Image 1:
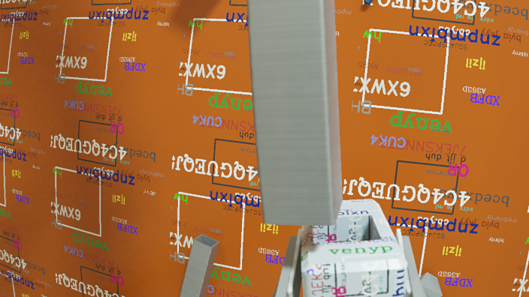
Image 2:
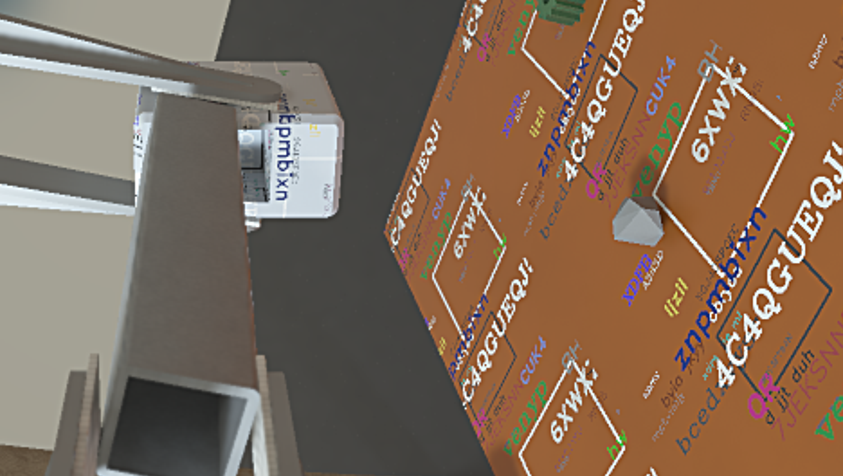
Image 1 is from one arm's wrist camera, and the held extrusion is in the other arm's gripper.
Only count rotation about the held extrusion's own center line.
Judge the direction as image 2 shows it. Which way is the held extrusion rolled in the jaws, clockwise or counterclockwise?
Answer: Clockwise

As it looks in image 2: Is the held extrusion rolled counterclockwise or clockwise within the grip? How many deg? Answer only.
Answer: Clockwise, 11.5°

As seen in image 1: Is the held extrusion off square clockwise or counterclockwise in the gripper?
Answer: Clockwise
